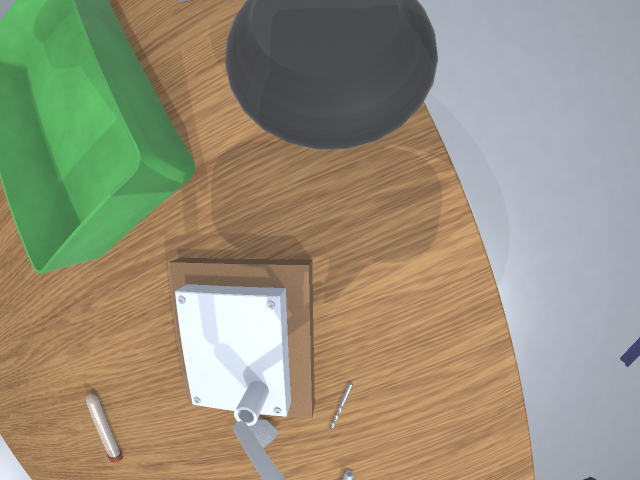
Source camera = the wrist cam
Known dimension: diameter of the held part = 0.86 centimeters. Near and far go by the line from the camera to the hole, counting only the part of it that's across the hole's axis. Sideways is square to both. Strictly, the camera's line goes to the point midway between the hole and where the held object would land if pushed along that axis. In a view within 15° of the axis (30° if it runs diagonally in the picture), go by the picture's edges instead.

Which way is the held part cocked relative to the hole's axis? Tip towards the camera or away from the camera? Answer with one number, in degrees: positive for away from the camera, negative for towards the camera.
23

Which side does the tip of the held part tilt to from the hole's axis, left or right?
left

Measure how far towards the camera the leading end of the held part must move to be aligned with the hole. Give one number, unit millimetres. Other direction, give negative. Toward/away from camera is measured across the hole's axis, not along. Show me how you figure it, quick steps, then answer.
Tip at (240, 427), hole at (245, 416)
Gap along the axis ≈ 11.0 mm
Pushed straight in, it lands at (245, 416)
Its miss has a component of 0.0 px towards the camera
Scale that way ≈ 1.21 px/mm
Offset = 0.0 / 1.21 = 0.0 mm
Answer: 0.0
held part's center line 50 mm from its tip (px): (273, 478)
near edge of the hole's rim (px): (248, 411)
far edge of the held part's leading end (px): (238, 433)
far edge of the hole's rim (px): (243, 421)
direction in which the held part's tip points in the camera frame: [-0.48, 0.02, 0.87]
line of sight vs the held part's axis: 33°
